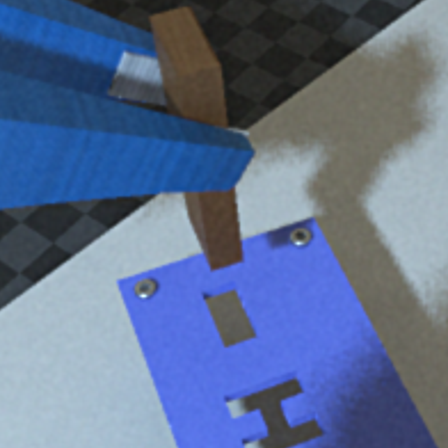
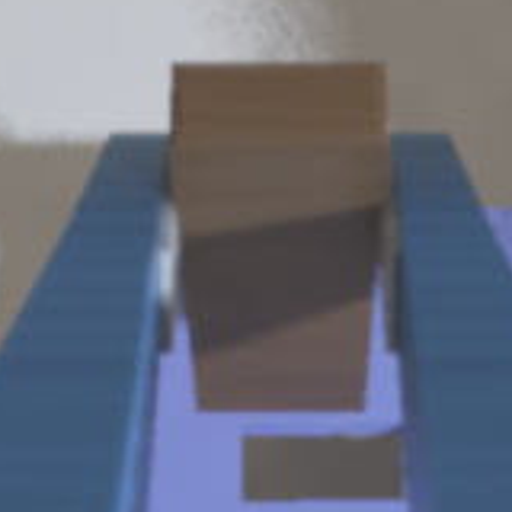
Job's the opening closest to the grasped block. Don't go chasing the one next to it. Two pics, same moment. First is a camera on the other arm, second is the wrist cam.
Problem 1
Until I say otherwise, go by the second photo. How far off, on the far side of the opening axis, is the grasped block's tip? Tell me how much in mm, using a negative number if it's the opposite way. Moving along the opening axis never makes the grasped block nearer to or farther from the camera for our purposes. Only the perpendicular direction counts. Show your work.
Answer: The second photo: tip at [280, 379], opening at [322, 461]
The first photo: tip at [216, 241], opening at [229, 313]
Let g be the gap along the axis, d the offset away from the second photo's camera, and s the offset to the right in the second photo
s ≈ -4.2 mm
In the second photo it looks 7.3 mm out along the axis: 0.33 g + 0.94 d + 0.03 s = 7.3
In the first photo it looks 15.6 mm out along the axis: 0.56 g + 0.15 d - 0.81 s = 15.6
Solving: g = 21.7 mm, d = 0.3 mm
Final answer: 0.3
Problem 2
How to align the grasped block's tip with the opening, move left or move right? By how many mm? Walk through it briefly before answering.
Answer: Tip at [280, 379], opening at [322, 461]
Gap along the axis ≈ 21.5 mm
Pushed straight in, it lands at [281, 458]
Its miss has a component of 41.3 px left
Scale that way ≈ 9.76 px/mm
Offset = 41.3 / 9.76 = 4.2 mm
Final answer: right, 4.2 mm
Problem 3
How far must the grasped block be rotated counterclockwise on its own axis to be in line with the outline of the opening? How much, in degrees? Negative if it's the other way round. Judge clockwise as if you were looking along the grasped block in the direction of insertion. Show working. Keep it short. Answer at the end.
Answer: Across its tip, its midline runs from [204, 379] to [356, 379]
Matched to the opening, that would run from [204, 379] to [356, 378]
So it's rolled about 1° clockwise
Final answer: 1
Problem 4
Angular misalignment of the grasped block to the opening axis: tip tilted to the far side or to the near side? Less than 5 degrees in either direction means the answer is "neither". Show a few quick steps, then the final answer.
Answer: If it were straight, the grasped block would be seen about 22° from end-on
It's seen about 22° from end-on
Its rear end leans 22 - 22 = 0°
Final answer: neither
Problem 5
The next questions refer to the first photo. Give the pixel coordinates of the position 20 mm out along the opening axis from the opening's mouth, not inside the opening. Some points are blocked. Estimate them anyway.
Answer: [221, 260]
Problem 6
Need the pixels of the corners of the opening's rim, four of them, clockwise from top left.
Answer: [200, 292], [234, 280], [259, 336], [224, 348]
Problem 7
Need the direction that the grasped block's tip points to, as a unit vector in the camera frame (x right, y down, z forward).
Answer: [0.00, 0.54, 0.84]
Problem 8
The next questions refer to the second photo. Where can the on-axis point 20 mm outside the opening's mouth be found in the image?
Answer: [325, 389]
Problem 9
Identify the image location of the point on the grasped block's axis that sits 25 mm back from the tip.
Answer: [279, 265]
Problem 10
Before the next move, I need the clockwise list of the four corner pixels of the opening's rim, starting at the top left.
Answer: [241, 424], [402, 422], [405, 500], [241, 502]
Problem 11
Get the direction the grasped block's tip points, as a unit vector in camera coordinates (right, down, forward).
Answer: [0.00, 0.55, 0.84]
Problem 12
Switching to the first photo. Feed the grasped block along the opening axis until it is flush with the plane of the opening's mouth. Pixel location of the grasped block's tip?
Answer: [225, 299]
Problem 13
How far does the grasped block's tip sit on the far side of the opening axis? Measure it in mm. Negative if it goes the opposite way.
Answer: 4.2
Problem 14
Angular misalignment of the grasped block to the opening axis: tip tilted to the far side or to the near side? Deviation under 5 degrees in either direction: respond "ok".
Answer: ok
